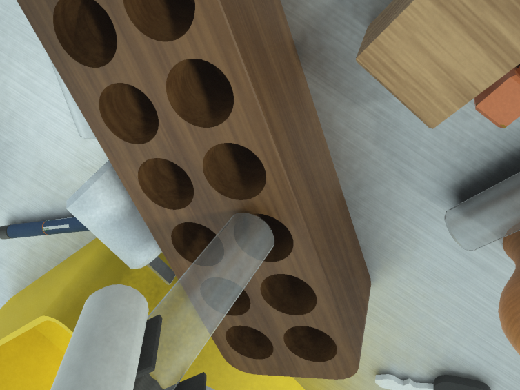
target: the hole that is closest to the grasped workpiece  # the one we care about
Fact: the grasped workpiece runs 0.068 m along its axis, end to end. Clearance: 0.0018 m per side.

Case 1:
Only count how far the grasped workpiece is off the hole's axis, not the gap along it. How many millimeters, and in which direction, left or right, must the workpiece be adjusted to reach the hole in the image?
4 mm, right

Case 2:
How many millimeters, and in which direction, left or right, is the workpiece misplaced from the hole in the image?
4 mm, left

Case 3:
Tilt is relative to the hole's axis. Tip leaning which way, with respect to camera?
Toward the camera.

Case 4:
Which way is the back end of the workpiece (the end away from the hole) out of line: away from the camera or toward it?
Away from the camera

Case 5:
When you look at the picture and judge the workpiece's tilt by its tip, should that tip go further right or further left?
The tip should go further left.

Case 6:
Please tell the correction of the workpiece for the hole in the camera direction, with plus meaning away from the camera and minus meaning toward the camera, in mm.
+2 mm

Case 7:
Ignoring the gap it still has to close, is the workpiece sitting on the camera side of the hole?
Yes
